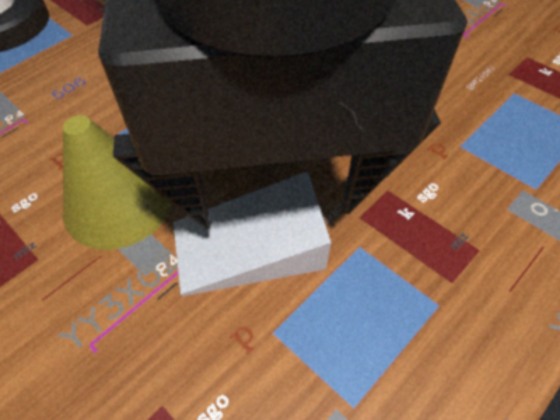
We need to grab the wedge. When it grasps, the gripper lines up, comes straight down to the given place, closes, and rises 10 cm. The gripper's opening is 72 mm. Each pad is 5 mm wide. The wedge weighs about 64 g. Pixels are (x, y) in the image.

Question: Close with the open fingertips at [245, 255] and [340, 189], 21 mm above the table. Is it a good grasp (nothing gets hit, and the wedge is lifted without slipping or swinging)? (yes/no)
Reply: no
